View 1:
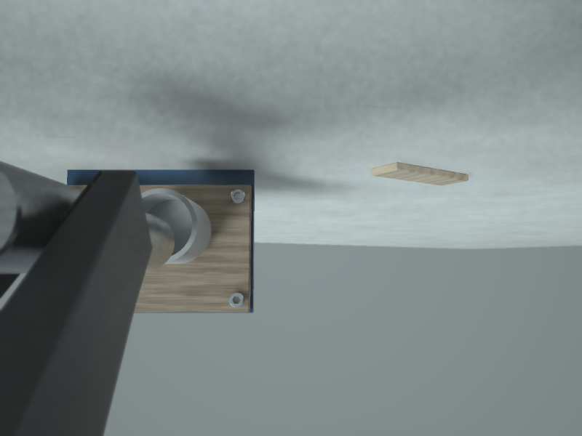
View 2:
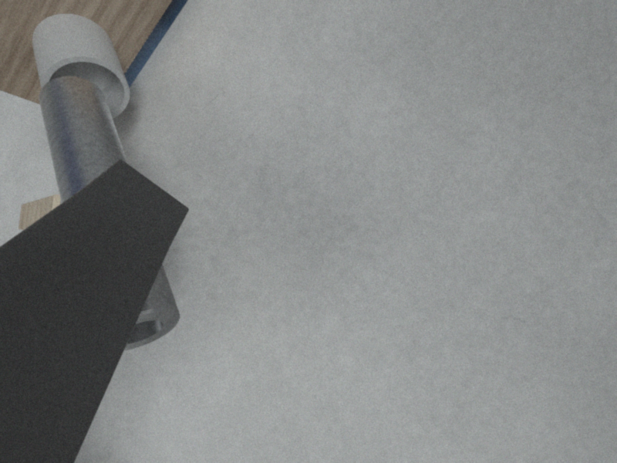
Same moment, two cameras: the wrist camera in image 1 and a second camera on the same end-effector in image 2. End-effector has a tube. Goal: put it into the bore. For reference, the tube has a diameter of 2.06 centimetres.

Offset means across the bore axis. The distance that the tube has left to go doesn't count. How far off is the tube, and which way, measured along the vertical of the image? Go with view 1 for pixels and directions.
7 mm toward the bottom
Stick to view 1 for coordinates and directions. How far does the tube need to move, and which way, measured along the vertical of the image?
7 mm toward the top
